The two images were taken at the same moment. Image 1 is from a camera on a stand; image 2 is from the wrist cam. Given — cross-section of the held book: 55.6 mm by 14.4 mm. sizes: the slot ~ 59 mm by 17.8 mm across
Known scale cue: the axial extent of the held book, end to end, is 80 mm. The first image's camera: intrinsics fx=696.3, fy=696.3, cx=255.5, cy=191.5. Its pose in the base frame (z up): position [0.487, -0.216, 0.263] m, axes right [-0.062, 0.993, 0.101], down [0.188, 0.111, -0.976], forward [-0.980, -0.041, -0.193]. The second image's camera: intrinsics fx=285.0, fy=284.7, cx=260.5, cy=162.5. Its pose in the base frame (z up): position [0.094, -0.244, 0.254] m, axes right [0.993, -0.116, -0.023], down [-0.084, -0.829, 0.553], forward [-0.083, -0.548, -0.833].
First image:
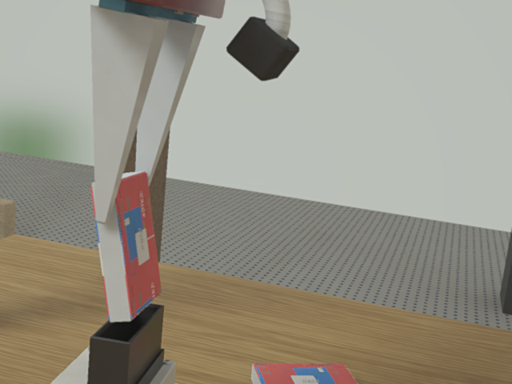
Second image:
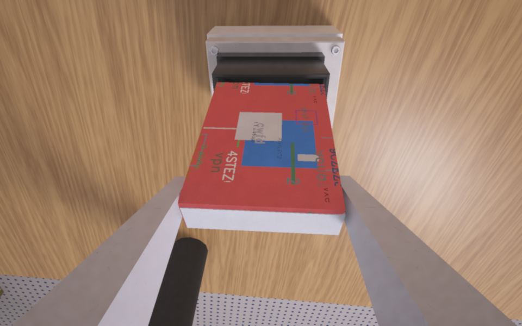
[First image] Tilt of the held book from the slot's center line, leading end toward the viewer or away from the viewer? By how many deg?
Toward, 6 degrees
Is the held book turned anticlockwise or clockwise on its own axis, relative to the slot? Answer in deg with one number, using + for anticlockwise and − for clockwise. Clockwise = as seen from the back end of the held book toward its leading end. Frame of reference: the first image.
0
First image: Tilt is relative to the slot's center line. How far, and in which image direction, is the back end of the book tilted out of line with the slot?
11° to the left
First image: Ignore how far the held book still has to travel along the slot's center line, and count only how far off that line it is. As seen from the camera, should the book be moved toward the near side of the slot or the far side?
far
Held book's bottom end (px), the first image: [136, 307]
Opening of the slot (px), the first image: [129, 319]
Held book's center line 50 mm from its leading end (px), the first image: [126, 226]
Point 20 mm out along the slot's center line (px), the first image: [131, 288]
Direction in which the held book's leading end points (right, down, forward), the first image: [0.10, 0.99, 0.11]
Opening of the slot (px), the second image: [270, 94]
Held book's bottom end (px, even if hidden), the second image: [269, 93]
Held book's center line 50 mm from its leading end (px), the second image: [264, 159]
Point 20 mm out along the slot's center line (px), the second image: [270, 108]
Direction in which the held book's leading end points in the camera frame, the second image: [0.06, -0.72, 0.69]
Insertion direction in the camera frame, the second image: [0.02, -0.55, 0.83]
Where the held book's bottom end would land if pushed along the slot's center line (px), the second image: [269, 88]
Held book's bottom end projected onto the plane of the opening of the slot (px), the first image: [135, 320]
